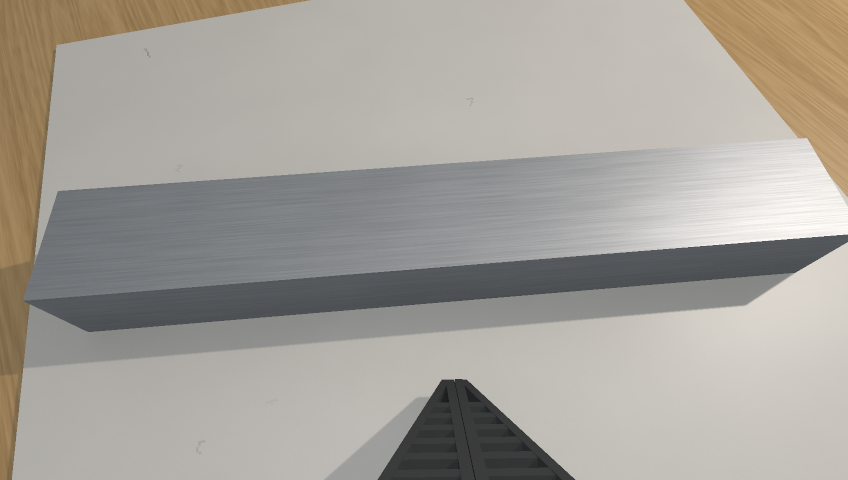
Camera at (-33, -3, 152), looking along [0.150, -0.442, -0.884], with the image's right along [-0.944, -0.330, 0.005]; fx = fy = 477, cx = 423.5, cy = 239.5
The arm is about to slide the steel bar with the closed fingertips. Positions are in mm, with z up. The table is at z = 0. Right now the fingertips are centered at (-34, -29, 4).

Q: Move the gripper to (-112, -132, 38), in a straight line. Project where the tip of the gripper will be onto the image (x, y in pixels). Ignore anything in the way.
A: (805, 138)

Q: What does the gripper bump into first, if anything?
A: The steel bar
